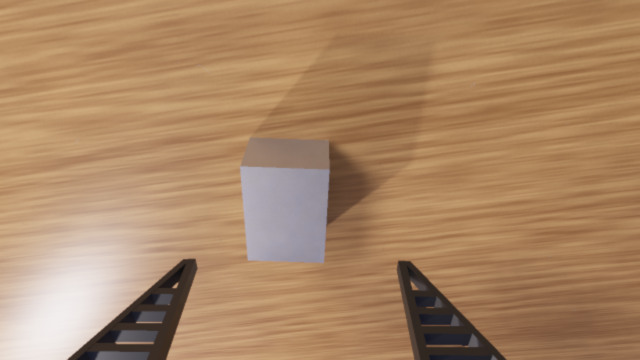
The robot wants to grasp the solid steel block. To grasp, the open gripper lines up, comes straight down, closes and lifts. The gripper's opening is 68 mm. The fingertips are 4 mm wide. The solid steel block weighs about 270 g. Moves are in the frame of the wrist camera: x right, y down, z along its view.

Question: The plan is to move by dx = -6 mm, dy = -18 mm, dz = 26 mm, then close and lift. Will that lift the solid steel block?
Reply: Yes.

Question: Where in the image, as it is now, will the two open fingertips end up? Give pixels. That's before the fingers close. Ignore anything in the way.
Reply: (202, 205) and (371, 207)

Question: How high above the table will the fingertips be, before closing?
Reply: 18 mm

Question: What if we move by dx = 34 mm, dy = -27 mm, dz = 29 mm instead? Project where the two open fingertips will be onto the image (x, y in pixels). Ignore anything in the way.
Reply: (299, 184) and (465, 185)

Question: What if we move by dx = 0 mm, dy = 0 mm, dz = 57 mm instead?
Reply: (232, 239) and (374, 240)

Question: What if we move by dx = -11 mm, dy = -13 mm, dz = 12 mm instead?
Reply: (175, 221) and (360, 223)
